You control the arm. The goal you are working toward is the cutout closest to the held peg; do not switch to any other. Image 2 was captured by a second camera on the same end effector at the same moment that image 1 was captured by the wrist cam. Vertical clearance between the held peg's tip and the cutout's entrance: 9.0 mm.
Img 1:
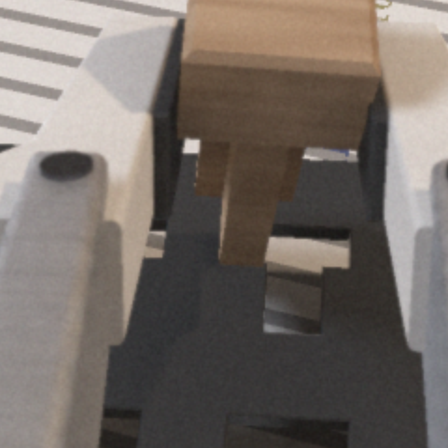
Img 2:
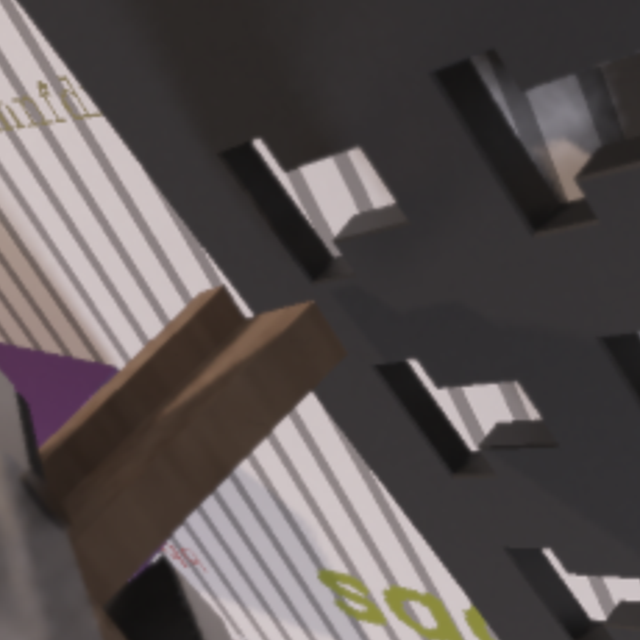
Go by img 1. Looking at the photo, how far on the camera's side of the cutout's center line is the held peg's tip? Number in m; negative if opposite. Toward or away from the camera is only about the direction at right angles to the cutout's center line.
-0.005
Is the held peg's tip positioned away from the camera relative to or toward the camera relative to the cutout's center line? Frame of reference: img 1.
away
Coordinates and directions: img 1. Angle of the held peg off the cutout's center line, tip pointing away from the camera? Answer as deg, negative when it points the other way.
1.0
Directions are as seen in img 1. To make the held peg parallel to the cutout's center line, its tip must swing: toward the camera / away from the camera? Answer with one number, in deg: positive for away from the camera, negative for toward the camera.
-1.0
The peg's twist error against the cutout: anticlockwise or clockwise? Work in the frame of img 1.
The twist error is anticlockwise.
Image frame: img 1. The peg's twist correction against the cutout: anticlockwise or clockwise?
The twist correction is clockwise.
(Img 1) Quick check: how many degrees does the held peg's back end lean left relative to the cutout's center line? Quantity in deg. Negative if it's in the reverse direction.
-5.3
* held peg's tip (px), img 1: (243, 218)
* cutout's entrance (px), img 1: (294, 277)
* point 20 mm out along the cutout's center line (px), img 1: (298, 210)
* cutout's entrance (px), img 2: (321, 204)
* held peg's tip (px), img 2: (282, 338)
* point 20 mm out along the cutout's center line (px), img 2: (194, 354)
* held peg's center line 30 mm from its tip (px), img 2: (80, 541)
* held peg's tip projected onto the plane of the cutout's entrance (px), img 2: (335, 274)
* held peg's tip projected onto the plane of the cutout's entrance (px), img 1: (243, 247)
